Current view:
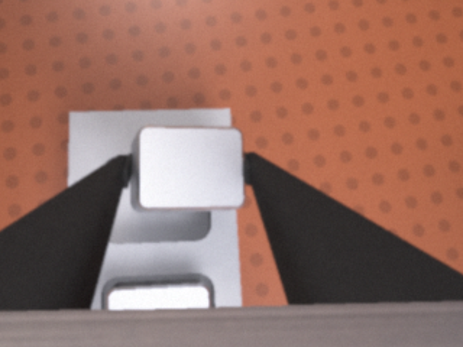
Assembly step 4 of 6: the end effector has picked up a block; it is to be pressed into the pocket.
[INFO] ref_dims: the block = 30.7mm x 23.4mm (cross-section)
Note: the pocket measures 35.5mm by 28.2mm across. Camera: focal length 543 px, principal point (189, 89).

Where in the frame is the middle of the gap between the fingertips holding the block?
(186, 160)
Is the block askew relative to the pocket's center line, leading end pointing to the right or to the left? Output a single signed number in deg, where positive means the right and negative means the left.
-6
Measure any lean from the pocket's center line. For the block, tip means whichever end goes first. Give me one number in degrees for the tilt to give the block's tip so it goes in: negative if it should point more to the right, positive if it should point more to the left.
-6°
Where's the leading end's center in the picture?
(178, 174)
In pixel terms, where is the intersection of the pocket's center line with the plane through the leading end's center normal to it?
(156, 196)
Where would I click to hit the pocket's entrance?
(156, 198)
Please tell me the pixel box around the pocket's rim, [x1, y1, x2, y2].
[101, 153, 212, 244]
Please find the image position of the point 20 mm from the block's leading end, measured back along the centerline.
(189, 168)
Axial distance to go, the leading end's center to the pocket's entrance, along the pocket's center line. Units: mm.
Unclear when looking along the axis: about 0 to 12 mm. A side view would help.
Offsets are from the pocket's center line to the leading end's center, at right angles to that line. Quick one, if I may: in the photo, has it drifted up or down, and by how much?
Up, 7.0 mm
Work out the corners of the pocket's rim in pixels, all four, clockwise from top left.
(101, 156), (208, 153), (212, 240), (101, 244)
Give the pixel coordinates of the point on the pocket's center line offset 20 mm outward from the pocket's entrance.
(156, 192)
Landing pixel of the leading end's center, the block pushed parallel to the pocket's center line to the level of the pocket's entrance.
(177, 176)
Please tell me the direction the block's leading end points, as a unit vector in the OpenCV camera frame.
[-0.18, 0.23, 0.96]
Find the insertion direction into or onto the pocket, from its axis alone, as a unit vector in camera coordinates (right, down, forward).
[-0.07, 0.27, 0.96]
